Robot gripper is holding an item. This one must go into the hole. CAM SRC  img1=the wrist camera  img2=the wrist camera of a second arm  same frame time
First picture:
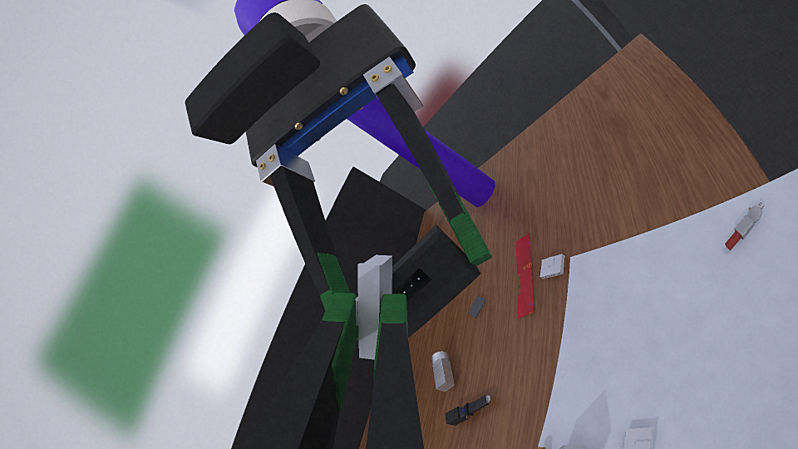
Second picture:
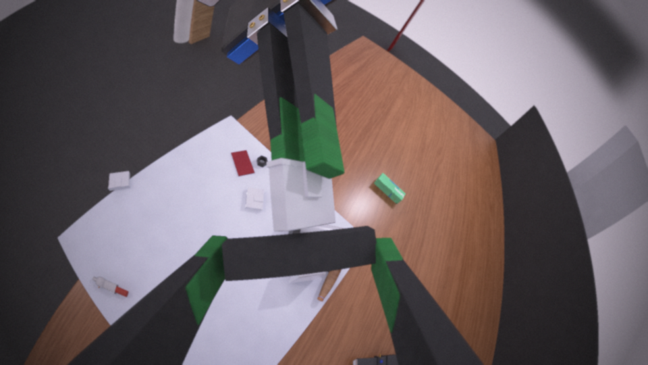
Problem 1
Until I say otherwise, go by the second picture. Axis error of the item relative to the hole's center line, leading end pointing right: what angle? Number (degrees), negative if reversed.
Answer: -1

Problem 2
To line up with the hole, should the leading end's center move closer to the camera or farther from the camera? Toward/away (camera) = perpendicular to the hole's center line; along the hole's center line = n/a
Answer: farther

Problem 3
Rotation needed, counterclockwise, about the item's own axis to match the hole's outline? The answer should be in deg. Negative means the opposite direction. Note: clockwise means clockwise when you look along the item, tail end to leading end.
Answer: -44

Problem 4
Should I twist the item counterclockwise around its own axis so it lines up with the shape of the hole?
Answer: no

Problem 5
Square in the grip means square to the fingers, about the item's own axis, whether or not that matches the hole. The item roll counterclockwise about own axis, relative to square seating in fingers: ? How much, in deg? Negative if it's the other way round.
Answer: -1

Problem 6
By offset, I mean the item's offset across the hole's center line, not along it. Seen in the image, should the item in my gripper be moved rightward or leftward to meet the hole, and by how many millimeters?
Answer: Leftward, 2.3 mm

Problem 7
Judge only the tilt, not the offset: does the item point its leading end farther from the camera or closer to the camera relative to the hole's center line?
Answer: farther
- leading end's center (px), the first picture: (383, 294)
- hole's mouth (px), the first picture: (397, 300)
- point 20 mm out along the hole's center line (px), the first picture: (393, 322)
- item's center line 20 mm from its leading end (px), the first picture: (372, 310)
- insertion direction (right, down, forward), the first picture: [0.06, -0.17, 0.98]
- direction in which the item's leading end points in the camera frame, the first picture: [0.16, -0.06, 0.98]
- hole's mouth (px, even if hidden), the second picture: (303, 233)
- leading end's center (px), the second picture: (308, 226)
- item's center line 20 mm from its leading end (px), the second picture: (303, 176)
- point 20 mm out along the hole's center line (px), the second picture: (298, 186)
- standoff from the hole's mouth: 2.1 mm
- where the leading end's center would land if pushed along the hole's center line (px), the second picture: (308, 232)
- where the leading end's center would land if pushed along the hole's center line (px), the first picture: (384, 292)

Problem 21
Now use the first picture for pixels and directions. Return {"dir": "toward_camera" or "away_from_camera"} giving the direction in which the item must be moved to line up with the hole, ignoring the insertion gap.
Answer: {"dir": "away_from_camera"}

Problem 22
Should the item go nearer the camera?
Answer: No
